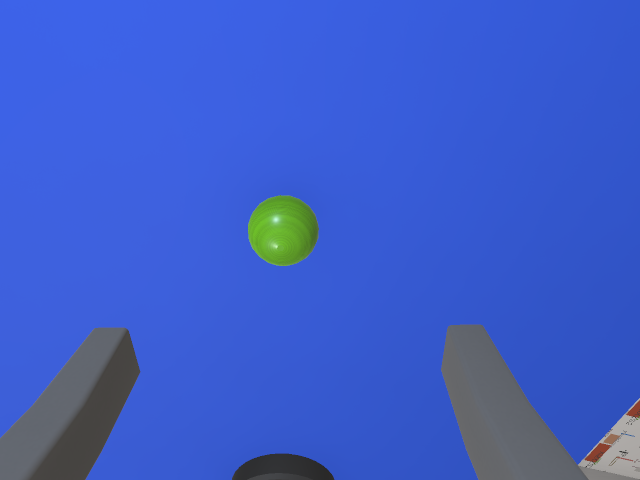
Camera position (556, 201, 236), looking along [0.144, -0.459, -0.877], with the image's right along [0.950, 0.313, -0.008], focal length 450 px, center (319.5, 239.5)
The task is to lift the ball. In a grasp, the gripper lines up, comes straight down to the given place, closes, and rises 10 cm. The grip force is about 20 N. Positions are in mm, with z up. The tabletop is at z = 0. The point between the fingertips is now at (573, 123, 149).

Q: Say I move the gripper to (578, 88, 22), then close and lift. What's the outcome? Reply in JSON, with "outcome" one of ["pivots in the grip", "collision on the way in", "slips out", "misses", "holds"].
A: {"outcome": "holds"}
